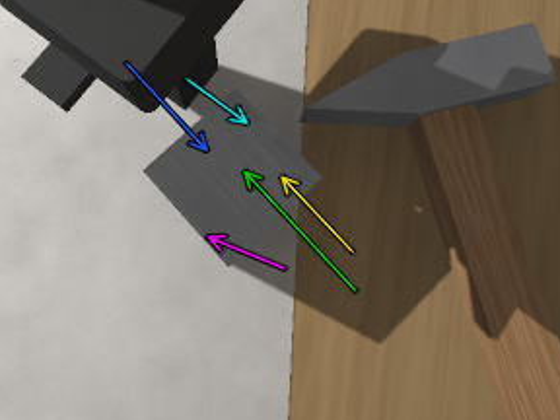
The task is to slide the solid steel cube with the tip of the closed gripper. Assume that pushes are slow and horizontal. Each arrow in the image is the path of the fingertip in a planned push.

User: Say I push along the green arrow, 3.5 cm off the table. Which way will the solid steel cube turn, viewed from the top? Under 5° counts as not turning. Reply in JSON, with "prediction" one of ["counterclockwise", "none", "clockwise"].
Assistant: {"prediction": "counterclockwise"}
